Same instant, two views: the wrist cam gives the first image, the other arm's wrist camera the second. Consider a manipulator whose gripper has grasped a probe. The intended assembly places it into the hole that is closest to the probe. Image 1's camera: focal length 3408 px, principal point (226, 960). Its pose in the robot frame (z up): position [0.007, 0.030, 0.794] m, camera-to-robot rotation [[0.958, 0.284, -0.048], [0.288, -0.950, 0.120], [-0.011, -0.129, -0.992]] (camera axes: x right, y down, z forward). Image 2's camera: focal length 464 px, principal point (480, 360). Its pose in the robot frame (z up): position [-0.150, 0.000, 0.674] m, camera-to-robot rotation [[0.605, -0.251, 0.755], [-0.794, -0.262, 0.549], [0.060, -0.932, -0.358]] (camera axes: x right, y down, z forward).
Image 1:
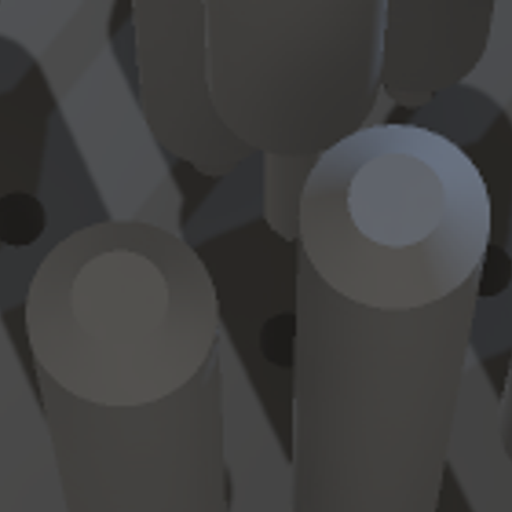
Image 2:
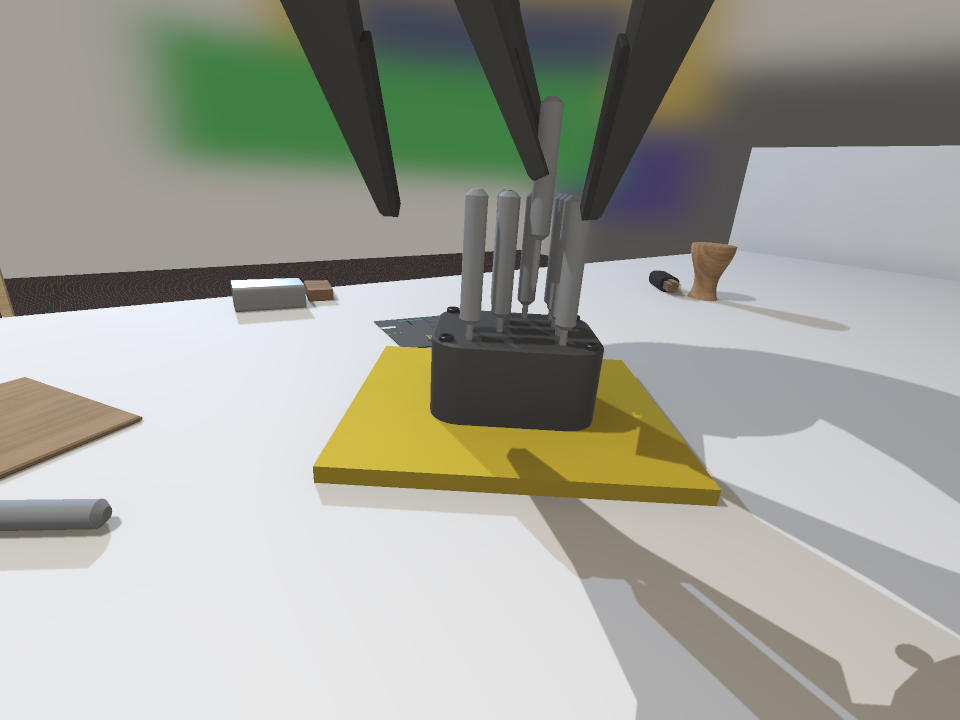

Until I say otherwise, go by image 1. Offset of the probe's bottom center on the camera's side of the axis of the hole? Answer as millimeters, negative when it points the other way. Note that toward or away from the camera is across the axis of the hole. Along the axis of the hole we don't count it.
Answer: 0
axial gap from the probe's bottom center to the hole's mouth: 15 mm
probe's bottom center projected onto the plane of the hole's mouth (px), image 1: (287, 339)
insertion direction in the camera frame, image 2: [-0.06, 0.93, 0.36]
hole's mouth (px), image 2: (528, 332)
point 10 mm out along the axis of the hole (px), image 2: (531, 306)
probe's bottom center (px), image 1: (290, 237)
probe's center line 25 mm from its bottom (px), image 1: (295, 24)
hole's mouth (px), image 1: (286, 340)
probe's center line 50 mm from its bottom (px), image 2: (548, 137)
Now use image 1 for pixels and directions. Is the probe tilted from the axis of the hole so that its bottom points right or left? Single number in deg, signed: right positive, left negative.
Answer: 0.0
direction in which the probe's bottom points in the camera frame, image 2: [-0.06, 0.93, 0.36]
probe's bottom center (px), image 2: (532, 291)
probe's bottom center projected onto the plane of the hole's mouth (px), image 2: (528, 332)
